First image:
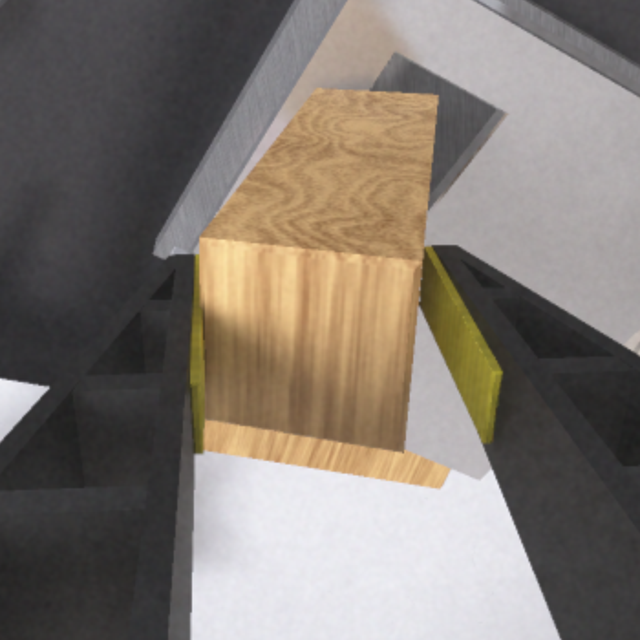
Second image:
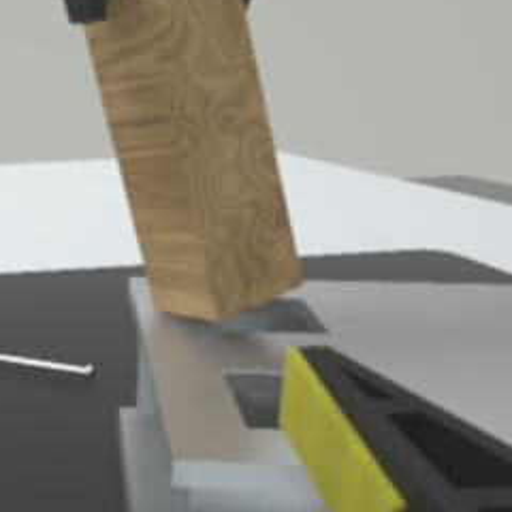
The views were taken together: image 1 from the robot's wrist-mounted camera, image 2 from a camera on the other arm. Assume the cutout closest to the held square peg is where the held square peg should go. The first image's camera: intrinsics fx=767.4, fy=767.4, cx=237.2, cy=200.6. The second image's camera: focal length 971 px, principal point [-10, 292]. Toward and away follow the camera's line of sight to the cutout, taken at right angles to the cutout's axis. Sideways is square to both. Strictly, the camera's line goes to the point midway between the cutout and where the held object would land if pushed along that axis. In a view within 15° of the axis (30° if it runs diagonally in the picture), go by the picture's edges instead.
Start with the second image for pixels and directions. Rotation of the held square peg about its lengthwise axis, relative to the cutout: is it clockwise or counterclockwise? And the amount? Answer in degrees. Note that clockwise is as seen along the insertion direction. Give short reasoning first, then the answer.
Across its tip, its midline runs from [187, 316] to [265, 282]
Matched to the cutout, that would run from [178, 311] to [277, 287]
So it's rolled about 29° counterclockwise
Answer: counterclockwise, 29°
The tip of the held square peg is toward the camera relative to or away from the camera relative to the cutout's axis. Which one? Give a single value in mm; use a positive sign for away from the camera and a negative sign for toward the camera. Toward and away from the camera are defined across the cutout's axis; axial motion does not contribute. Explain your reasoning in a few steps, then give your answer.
The second image: tip at [227, 299], cutout at [256, 313]
The first image: tip at [372, 148], cutout at [413, 137]
Let g be the gap along the axis, d the offset away from the second image's camera, and s the offset to the right in the second image
s ≈ -7.4 mm
In the second image it looks 2.9 mm out along the axis: 0.96 g + 0.29 d = 2.9
In the first image it looks -9.2 mm across the axis (right is positive): 0.89 d + 0.45 s = -9.2
Solving: g = 5.0 mm, d = -6.6 mm
Answer: -6.6
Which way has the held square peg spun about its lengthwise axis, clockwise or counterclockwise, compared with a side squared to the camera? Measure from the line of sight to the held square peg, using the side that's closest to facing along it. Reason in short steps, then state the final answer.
Across its tip, its midline runs from [187, 316] to [265, 282]
Square to the camera, that would run from [178, 310] to [277, 288]
So it's rolled about 35° counterclockwise
Answer: counterclockwise
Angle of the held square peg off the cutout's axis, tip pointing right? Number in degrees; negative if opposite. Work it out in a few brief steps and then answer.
Tip at [227, 299]
50 mm back along its center line: [181, 104]
If it were straight, that would be at [242, 97]
The difference has a component of 59.7 px left
At about 4.28 px/mm, that's 59.7 / 4.28 = 13.9 mm
Its back end leans asin(13.9 / 50) = 16° that way, so its tip points right
Answer: 16
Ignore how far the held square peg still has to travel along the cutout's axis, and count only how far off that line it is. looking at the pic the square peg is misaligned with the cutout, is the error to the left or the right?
to the left
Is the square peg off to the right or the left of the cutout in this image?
The left
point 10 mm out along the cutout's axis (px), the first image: [420, 157]
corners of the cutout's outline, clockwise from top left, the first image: [395, 54], [505, 114], [428, 212], [324, 159]
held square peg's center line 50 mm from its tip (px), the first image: [343, 231]
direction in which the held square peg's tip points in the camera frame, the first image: [0.26, -0.34, 0.90]
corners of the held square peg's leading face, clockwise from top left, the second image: [159, 310], [235, 279], [299, 287], [218, 322]
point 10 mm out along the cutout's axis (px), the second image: [259, 275]
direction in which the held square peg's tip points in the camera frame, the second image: [0.27, 0.94, 0.21]
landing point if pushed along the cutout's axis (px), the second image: [226, 318]
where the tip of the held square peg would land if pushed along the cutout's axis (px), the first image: [370, 138]
